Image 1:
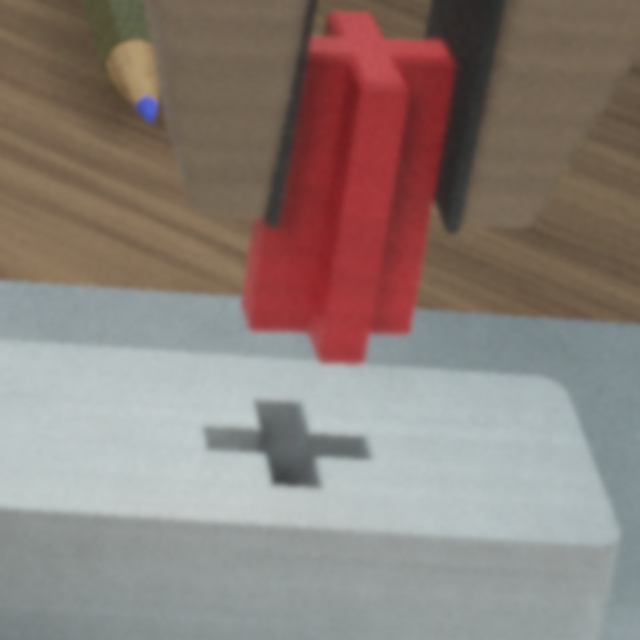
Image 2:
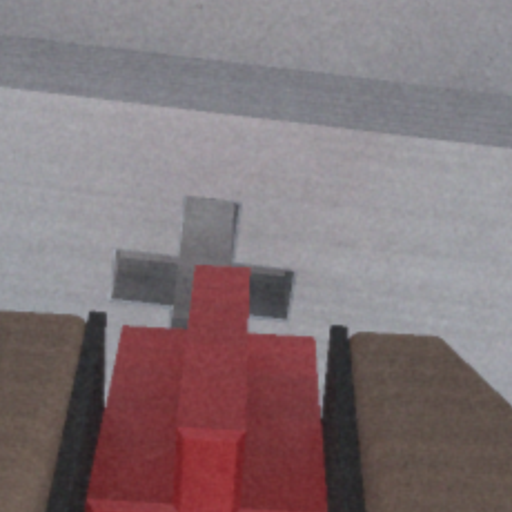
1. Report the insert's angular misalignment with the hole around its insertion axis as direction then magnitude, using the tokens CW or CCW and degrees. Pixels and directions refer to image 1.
CCW 4

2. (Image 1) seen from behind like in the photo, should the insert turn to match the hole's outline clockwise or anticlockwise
clockwise

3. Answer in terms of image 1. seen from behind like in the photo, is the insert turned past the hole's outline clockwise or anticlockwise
anticlockwise

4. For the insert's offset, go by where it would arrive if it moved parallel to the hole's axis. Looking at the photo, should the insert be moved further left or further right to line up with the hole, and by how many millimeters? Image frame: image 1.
Further left, 1.6 mm

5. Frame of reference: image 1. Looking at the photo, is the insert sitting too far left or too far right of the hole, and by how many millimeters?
Too far right, 1.6 mm
